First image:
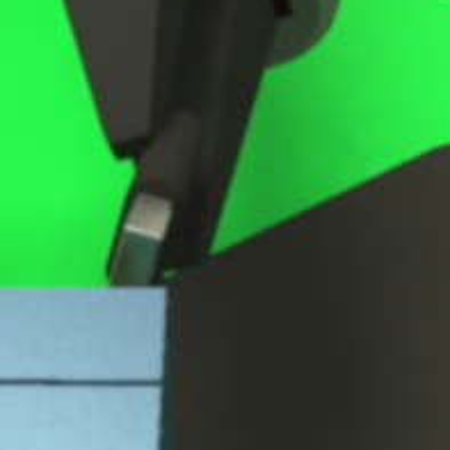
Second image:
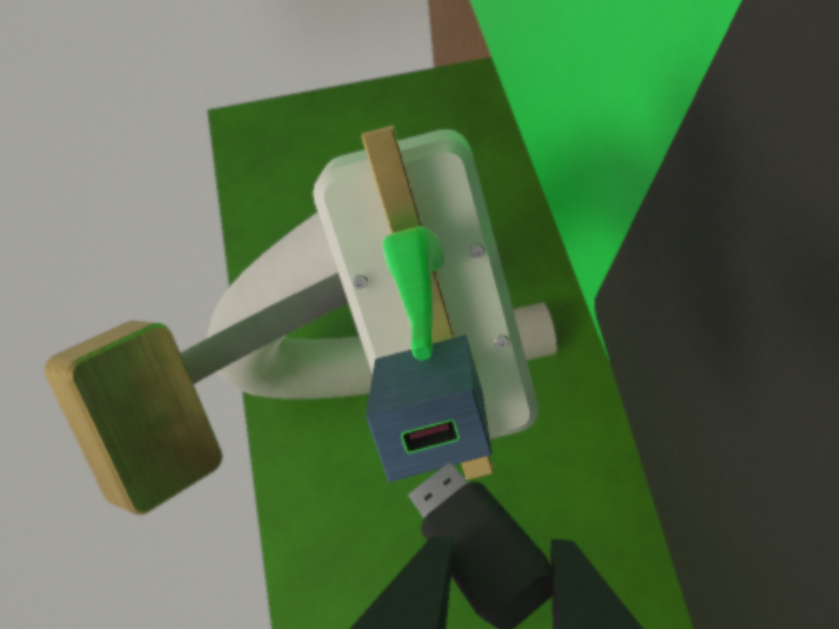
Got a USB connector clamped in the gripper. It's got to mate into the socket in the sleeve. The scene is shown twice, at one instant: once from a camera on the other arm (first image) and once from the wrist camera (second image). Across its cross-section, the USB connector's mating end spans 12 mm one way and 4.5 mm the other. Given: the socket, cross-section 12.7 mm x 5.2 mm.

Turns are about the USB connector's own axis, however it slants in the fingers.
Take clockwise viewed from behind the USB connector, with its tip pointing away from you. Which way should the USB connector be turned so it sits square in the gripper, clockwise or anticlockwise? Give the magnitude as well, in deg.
clockwise, 32°
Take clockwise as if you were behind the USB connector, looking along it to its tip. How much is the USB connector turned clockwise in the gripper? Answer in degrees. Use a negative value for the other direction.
-32
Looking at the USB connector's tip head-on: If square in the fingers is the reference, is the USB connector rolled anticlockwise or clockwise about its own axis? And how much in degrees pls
clockwise, 32°
